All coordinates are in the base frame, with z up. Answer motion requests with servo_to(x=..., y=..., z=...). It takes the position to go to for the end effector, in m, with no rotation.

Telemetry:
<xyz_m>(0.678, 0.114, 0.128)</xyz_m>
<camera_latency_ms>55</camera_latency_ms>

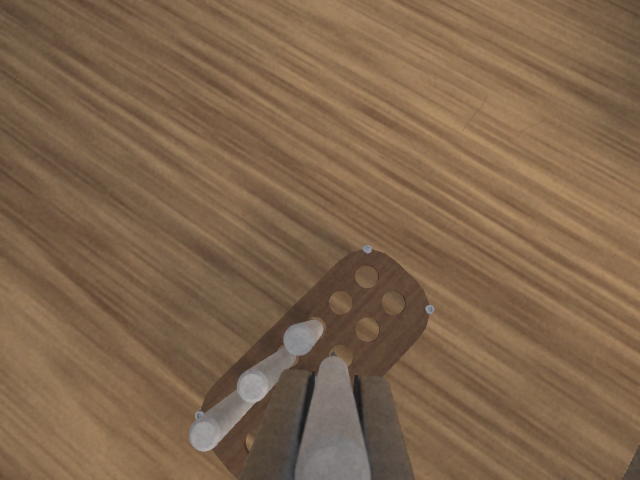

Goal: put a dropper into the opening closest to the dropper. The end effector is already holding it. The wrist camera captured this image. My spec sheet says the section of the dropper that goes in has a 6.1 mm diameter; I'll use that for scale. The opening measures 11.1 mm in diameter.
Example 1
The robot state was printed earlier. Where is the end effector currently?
(0.678, 0.114, 0.128)
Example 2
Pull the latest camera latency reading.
55 ms
